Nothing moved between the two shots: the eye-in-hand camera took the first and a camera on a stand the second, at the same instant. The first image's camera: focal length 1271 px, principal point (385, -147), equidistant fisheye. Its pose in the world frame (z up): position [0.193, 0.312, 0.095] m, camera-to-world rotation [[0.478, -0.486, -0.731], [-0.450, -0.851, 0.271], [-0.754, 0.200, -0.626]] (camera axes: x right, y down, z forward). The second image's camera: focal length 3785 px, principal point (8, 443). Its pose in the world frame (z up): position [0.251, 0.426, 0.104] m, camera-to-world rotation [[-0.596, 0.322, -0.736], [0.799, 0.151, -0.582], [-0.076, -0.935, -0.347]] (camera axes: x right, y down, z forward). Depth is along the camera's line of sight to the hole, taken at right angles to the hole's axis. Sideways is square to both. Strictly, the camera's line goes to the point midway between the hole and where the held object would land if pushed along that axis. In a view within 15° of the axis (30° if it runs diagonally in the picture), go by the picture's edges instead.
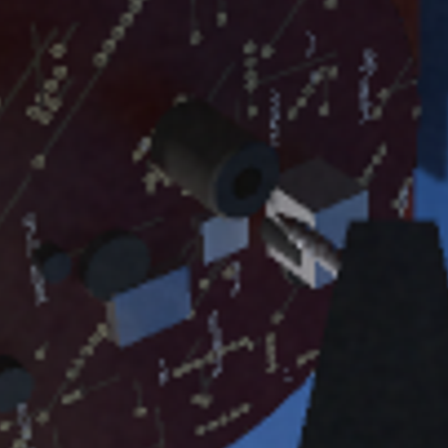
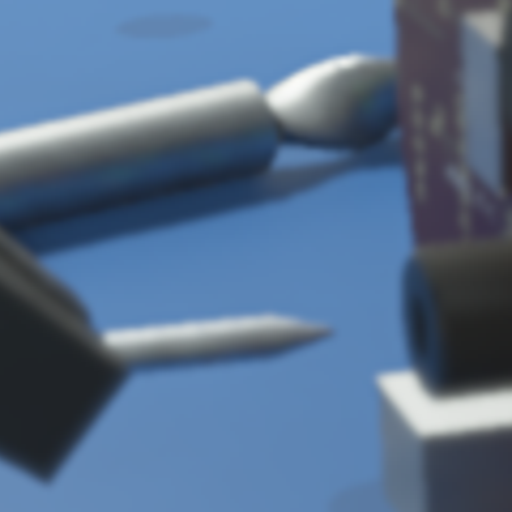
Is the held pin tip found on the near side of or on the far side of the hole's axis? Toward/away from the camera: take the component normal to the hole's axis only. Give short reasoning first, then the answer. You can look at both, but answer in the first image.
The first image: leading end at (276, 212), hole at (247, 183)
The second image: leading end at (333, 331), hole at (419, 326)
Let g be the gap along the axis, d the offset away from the first image's camera, and s the offset downward in the first image
s ≈ 0.7 mm
In the first image it looks 3.8 mm out along the axis: 0.72 g + 0.69 d = 3.8
In the second image it looks 4.6 mm out along the axis: 0.97 g + 0.22 d + 0.08 s = 4.6
Solving: g = 4.5 mm, d = 0.8 mm
Answer: far side
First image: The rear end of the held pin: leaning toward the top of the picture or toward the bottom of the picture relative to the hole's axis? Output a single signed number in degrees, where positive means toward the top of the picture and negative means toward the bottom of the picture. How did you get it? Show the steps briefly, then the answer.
Leading end at (276, 212)
10 mm back along its center line: (344, 267)
If it were straight, that would be at (343, 261)
The difference has a component of 4.1 px toward the bottom of the picture
At about 11.14 px/mm, that's 4.1 / 11.14 = 0.4 mm
Its rear end leans asin(0.4 / 10) = 2° that way, so its leading end points toward the top of the picture
Answer: -2
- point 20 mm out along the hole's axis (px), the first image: (384, 281)
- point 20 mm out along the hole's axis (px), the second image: (56, 372)
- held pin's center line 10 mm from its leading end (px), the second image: (151, 351)
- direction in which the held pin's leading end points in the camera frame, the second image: [0.99, -0.11, 0.06]
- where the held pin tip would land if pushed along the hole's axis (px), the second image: (413, 321)
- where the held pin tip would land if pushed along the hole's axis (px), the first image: (248, 192)
